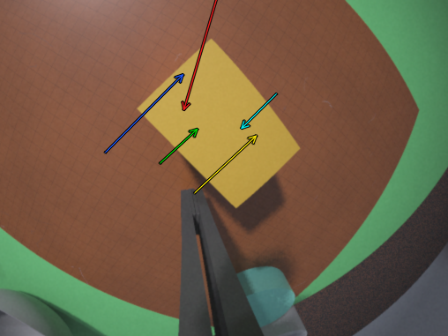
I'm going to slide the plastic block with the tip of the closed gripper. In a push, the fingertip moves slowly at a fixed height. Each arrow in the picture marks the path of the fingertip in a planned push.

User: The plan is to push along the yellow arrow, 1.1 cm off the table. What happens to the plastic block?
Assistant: It slides, and turns counterclockwise by about 50° (seen from above).
